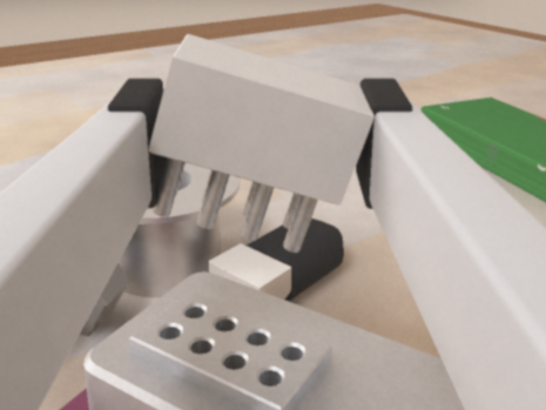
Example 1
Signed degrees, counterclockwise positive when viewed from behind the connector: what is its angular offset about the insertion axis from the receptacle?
+32
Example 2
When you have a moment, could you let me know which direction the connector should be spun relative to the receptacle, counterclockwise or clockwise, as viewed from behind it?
Clockwise
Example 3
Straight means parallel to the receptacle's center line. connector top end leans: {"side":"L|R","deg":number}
{"side":"R","deg":16}
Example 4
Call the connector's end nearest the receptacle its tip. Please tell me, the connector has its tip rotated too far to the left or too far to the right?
Too far to the left.
